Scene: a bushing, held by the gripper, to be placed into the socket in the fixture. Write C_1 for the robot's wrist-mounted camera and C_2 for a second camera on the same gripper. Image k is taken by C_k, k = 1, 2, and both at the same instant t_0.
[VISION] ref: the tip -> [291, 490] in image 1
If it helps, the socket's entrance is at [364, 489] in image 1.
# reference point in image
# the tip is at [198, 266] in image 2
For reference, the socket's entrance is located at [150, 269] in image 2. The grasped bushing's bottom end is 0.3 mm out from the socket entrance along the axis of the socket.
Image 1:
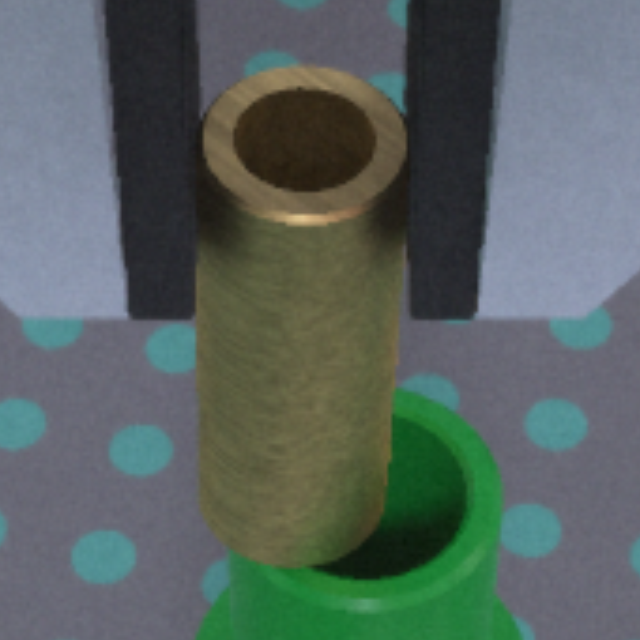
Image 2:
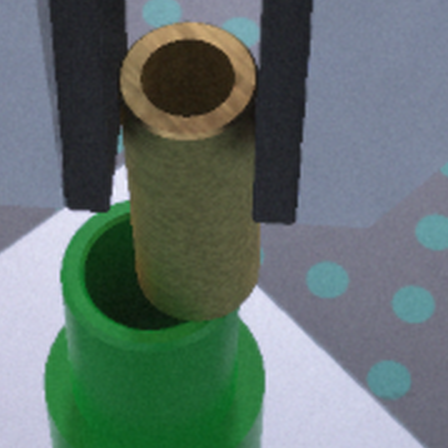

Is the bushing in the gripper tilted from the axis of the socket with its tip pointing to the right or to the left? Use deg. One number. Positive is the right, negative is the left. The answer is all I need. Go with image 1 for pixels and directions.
-1.4
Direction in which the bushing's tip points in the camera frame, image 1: [-0.02, 0.63, 0.78]
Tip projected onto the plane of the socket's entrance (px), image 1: [291, 494]

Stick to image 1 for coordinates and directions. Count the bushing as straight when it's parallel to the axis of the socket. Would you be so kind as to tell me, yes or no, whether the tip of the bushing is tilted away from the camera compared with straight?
No
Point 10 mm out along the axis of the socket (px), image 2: [147, 184]
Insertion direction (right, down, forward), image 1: [0.00, 0.61, 0.80]
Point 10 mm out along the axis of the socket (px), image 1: [368, 343]
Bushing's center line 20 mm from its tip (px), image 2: [188, 91]

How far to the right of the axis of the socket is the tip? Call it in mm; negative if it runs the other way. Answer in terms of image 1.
-3.1

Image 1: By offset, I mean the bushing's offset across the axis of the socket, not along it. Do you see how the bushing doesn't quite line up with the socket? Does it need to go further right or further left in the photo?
It needs to go further right.
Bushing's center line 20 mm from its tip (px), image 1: [303, 164]
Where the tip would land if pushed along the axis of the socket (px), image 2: [198, 269]

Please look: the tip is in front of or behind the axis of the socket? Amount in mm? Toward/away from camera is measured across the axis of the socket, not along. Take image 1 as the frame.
In front, 0.3 mm

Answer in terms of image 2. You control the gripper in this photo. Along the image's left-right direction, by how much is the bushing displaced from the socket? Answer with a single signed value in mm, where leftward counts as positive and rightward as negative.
-3.1 mm

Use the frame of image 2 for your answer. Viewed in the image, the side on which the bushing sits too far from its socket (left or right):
Right
